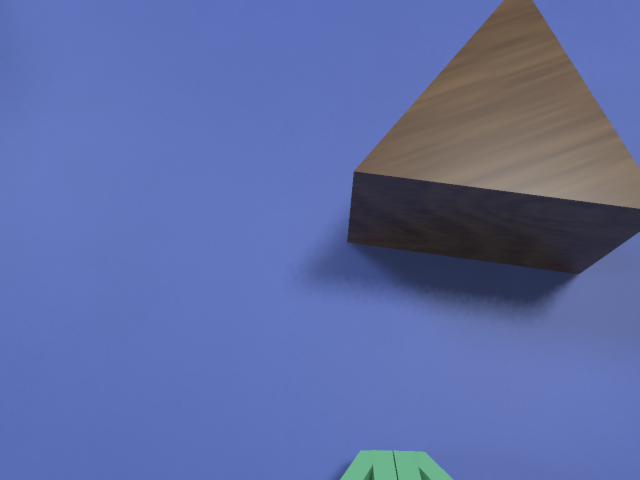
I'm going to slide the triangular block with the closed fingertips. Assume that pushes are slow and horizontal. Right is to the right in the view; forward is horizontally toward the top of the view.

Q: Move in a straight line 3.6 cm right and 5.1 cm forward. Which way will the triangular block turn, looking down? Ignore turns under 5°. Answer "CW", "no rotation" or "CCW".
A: CCW
